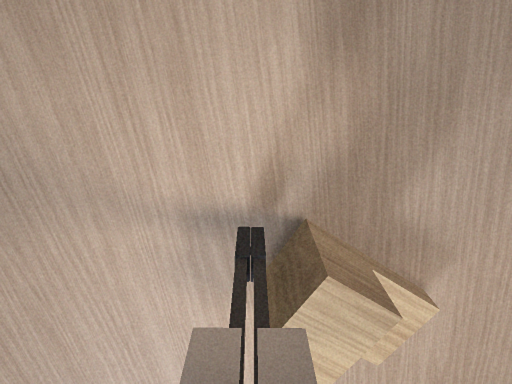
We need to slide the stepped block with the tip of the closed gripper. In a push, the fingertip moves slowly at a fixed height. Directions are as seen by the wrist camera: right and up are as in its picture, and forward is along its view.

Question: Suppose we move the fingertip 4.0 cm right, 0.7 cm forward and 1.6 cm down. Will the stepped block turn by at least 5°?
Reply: Yes
